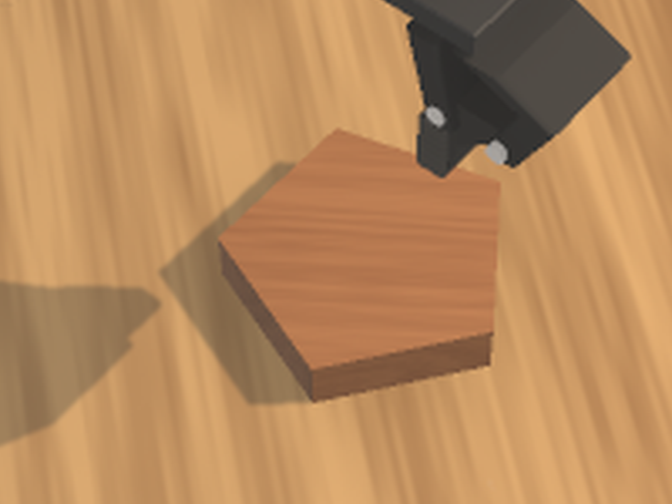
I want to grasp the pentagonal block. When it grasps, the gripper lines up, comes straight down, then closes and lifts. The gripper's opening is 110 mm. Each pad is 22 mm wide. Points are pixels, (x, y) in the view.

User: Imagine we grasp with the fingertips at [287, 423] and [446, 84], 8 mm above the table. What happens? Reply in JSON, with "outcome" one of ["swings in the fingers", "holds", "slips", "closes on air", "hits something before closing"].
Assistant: {"outcome": "holds"}
